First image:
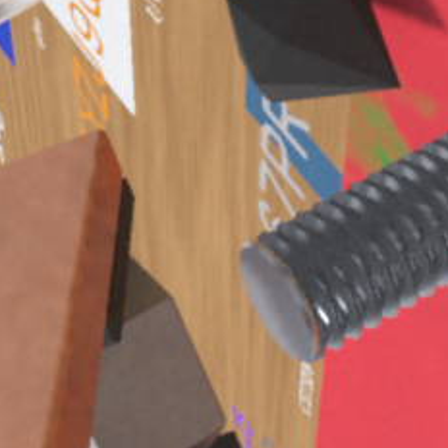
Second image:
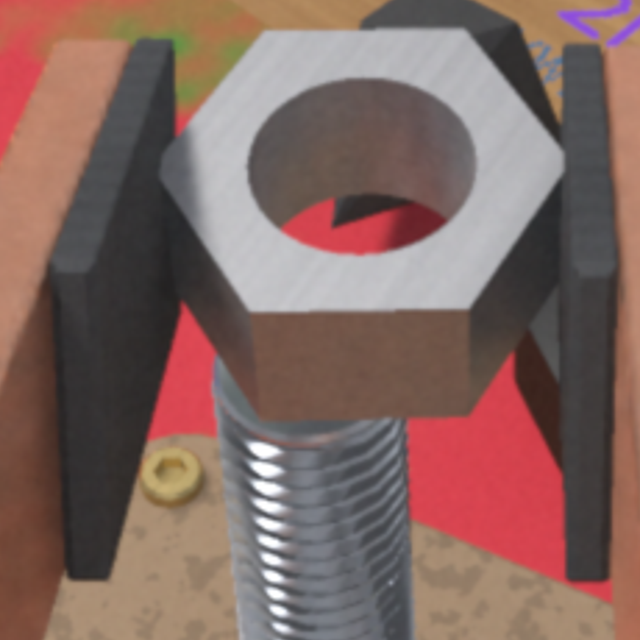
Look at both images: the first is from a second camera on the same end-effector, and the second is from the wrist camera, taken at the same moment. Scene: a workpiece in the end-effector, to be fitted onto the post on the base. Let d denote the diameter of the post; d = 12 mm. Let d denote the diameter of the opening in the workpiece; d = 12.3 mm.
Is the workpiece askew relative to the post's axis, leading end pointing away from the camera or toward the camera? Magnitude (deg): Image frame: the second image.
Away, 3°
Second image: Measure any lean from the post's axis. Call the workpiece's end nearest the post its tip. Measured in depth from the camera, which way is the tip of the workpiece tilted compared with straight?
Away from the camera
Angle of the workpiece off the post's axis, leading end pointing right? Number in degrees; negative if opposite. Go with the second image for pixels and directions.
0
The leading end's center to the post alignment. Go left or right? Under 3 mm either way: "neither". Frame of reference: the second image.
Left
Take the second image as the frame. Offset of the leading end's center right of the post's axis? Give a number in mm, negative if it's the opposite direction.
+4
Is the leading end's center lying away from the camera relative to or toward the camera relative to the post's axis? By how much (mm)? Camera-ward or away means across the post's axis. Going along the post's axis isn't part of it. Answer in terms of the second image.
Toward, 4 mm
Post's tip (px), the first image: (274, 304)
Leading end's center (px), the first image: (149, 340)
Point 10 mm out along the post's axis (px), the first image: (174, 361)
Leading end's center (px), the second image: (367, 279)
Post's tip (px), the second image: (309, 362)
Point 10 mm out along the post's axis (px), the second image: (301, 255)
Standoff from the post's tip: 12 mm
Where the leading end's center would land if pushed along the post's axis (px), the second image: (373, 410)
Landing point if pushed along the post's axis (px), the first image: (276, 270)
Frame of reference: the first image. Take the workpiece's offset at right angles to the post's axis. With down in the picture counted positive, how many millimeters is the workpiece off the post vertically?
-2 mm
